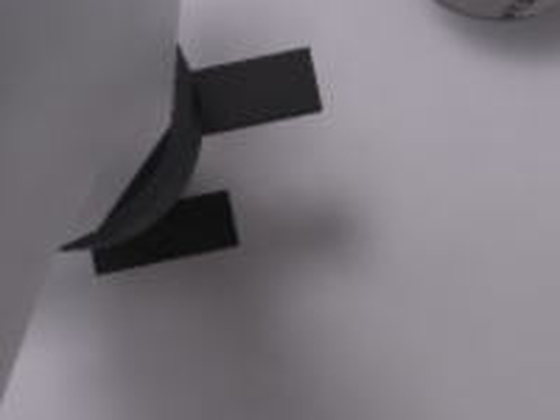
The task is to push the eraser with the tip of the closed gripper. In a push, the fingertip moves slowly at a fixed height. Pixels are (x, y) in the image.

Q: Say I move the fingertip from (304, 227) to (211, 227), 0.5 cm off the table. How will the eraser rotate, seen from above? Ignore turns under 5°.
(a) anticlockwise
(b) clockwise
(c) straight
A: c
